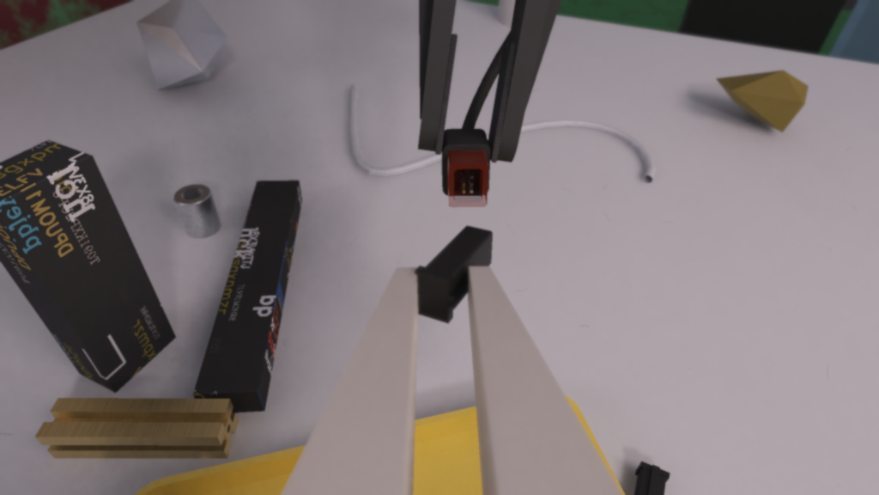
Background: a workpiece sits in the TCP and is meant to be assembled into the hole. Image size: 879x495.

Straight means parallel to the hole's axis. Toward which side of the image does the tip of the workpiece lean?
Right
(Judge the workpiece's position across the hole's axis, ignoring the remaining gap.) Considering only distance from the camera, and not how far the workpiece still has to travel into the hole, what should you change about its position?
Move it closer to the camera
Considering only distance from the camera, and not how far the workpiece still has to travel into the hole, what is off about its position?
It is too far from the camera
